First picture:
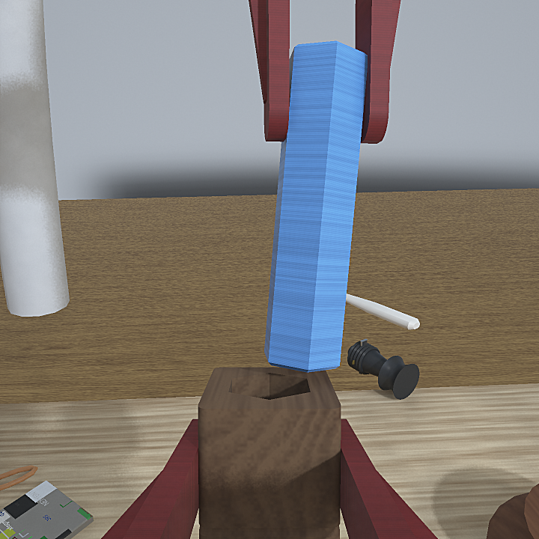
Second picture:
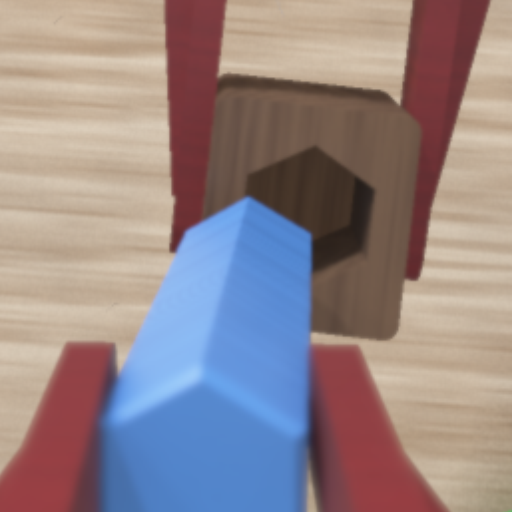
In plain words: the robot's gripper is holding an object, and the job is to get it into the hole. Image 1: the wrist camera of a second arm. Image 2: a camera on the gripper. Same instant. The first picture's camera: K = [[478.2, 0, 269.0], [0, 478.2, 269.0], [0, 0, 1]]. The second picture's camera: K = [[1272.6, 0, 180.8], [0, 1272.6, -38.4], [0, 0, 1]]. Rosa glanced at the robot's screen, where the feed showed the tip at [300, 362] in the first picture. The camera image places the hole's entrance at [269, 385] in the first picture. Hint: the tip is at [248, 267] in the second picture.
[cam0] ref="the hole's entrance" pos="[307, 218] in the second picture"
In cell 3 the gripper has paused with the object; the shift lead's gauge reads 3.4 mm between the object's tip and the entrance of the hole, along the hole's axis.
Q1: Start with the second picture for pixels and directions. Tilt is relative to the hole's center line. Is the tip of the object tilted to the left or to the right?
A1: The tip is tilted to the right.

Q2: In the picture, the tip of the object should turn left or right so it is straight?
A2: left

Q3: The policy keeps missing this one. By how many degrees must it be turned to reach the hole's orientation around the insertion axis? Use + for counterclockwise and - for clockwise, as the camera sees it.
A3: -6.3°

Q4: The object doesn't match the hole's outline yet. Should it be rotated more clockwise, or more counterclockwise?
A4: It should be rotated more clockwise.

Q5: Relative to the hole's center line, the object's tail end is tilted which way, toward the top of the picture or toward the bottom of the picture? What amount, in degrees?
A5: 1.0° up

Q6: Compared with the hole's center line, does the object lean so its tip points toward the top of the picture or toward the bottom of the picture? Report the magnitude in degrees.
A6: 1.0° down

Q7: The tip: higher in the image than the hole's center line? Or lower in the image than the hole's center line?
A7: lower

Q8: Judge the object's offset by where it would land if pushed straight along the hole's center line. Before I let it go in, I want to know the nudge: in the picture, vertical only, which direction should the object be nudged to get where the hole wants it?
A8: Up
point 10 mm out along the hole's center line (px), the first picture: [269, 338]
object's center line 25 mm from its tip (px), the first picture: [310, 252]
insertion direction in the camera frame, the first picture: [0.00, 1.00, 0.06]
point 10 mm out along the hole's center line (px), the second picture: [313, 237]
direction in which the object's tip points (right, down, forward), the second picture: [0.11, -0.01, 0.99]
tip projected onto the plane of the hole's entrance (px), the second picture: [248, 260]
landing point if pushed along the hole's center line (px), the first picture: [300, 376]

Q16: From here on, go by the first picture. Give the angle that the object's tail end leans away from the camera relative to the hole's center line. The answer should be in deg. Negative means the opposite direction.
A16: -0.4
